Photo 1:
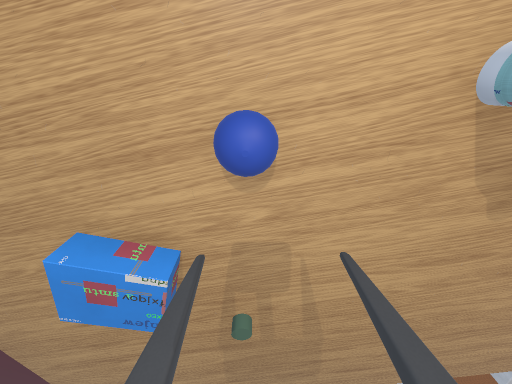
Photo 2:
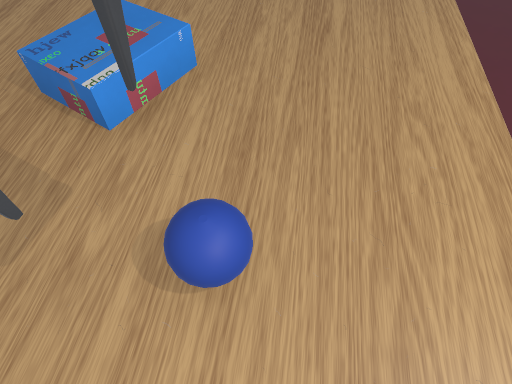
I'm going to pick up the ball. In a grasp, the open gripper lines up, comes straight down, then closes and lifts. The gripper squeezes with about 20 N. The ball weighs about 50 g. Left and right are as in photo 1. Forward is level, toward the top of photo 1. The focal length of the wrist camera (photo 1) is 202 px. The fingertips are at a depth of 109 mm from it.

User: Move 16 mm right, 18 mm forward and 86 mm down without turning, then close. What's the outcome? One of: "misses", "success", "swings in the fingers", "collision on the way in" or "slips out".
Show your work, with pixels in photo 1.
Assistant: Open fingertips: (241, 168) and (324, 167)
Their height above the table: 30 mm
Way in: a finger hits the ball at (240, 173).
Answer: collision on the way in

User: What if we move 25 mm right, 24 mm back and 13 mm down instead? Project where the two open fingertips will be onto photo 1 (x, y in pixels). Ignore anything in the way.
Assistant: (252, 269) and (363, 267)

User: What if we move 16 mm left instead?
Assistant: (175, 257) and (311, 254)

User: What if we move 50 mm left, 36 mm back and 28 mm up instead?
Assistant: (98, 354) and (246, 351)

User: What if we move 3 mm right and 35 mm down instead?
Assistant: (219, 219) and (324, 217)
